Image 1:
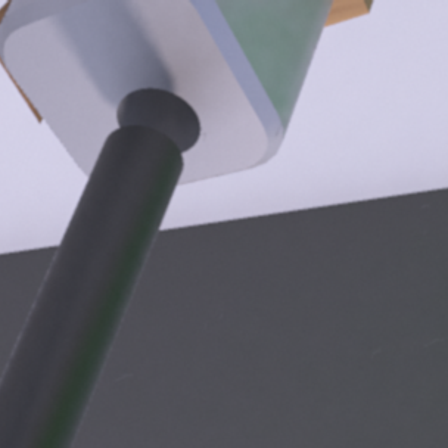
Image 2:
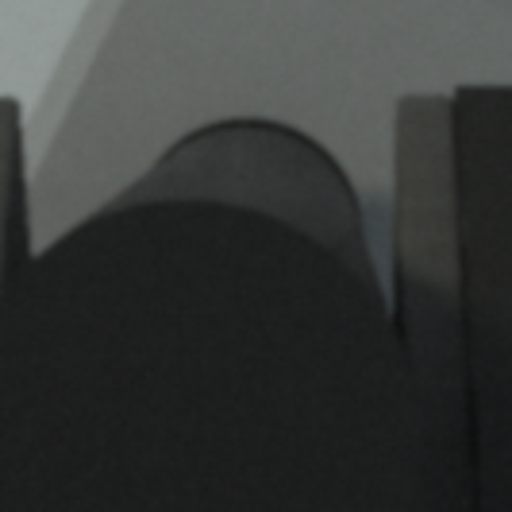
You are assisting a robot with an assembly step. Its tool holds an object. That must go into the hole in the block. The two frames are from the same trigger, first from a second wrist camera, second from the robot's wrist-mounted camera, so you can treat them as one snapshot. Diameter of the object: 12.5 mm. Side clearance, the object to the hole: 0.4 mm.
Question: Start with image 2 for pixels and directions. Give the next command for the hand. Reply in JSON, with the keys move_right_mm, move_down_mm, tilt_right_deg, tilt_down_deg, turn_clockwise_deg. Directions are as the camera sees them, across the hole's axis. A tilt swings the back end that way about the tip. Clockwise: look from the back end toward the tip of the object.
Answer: {"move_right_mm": -0.1, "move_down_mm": 0.0, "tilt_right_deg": 0, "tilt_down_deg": 0, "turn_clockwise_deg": 0}
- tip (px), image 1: (143, 157)
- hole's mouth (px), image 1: (158, 122)
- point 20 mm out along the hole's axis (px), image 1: (116, 222)
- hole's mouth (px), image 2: (246, 239)
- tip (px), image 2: (245, 245)
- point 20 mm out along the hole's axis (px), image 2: (239, 261)
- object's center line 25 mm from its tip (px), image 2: (236, 276)
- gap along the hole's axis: 7 mm
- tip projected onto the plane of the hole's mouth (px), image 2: (247, 238)
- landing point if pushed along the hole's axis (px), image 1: (157, 122)
